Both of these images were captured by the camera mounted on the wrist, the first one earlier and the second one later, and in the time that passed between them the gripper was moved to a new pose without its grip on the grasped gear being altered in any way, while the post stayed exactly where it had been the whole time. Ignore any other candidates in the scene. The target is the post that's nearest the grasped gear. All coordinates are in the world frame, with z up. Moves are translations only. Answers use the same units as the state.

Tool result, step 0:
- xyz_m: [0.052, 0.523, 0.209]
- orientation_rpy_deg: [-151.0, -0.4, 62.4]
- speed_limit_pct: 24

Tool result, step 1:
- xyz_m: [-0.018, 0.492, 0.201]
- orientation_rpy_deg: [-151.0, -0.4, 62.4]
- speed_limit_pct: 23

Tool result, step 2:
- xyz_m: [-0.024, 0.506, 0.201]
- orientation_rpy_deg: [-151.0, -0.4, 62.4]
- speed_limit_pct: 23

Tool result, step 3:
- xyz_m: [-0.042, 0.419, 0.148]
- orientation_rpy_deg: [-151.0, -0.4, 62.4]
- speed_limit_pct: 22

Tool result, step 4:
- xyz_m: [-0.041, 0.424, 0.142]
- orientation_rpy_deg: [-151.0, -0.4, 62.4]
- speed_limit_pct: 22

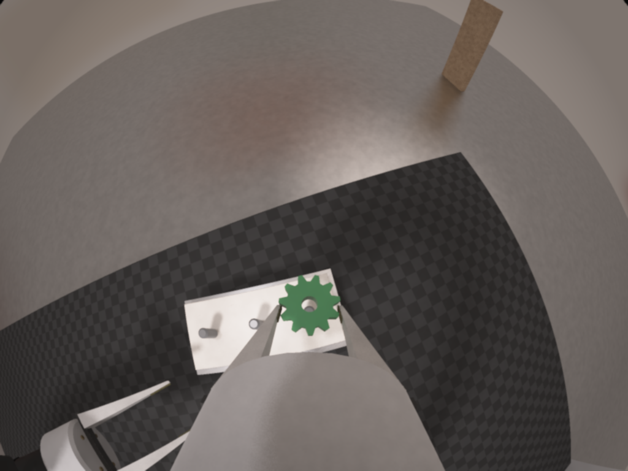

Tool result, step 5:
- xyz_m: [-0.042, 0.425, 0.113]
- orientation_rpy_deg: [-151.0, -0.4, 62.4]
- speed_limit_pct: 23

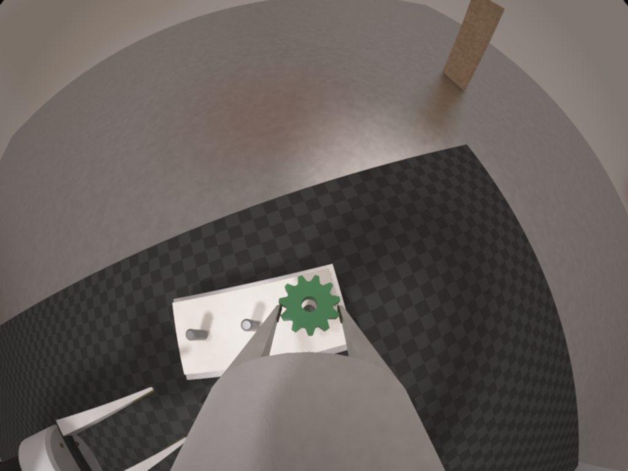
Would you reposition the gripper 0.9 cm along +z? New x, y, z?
[-0.042, 0.425, 0.122]
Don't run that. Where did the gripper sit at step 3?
[-0.042, 0.419, 0.148]
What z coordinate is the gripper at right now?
0.113
